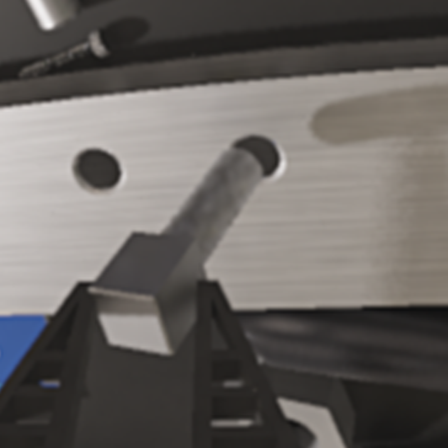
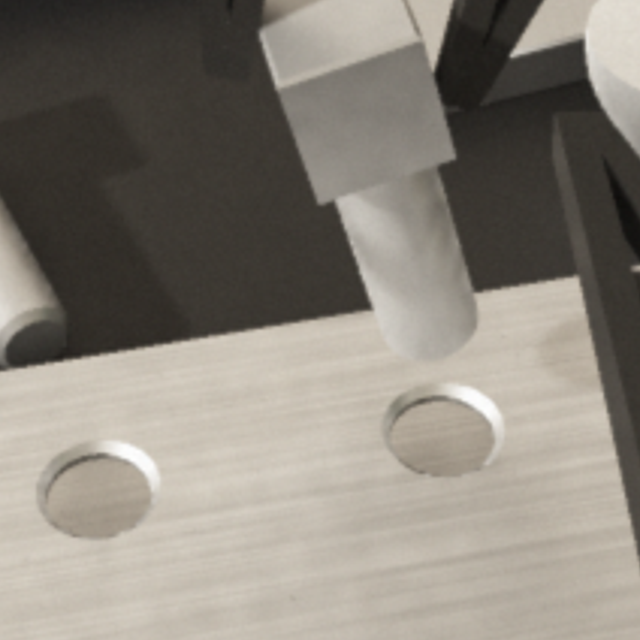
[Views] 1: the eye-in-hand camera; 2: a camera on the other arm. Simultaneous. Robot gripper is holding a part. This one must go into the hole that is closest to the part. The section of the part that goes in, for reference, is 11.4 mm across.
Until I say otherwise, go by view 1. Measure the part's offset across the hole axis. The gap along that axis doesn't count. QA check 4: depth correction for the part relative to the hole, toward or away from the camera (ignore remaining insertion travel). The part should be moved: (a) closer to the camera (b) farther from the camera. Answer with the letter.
b
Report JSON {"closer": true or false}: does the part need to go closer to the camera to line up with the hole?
{"closer": false}
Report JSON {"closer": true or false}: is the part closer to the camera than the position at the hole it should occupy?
{"closer": true}
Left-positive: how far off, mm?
3 mm
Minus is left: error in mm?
-3 mm
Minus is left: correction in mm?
3 mm
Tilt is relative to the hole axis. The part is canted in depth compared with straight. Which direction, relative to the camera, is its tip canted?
Toward the camera
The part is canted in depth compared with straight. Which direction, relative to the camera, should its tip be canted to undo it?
Away from the camera
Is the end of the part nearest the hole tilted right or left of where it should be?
right
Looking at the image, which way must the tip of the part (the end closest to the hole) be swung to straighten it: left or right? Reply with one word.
left
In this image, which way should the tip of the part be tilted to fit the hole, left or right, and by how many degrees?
Left, 11 degrees
